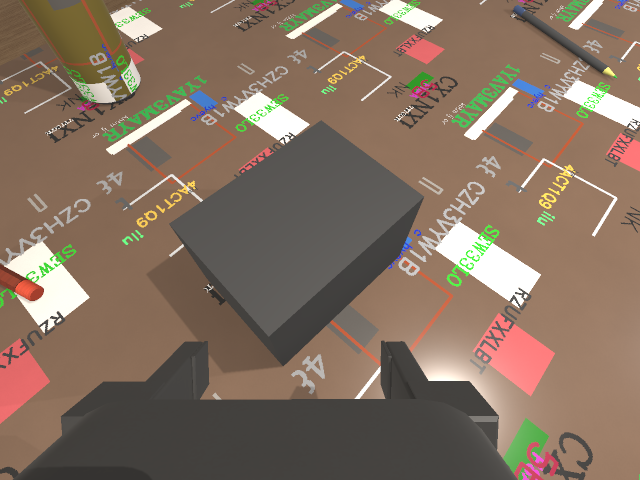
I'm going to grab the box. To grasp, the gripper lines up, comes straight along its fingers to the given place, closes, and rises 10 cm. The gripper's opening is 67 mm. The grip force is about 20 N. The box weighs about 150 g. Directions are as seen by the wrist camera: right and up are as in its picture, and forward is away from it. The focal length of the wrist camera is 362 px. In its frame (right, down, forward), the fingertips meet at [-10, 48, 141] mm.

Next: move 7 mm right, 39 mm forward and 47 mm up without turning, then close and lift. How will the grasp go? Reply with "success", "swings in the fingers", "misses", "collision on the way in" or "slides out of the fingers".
collision on the way in

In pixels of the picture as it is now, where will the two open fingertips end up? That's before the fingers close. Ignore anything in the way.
[246, 241] and [381, 241]

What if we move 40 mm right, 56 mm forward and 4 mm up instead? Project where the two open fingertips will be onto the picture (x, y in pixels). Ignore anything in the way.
[313, 321] and [436, 320]
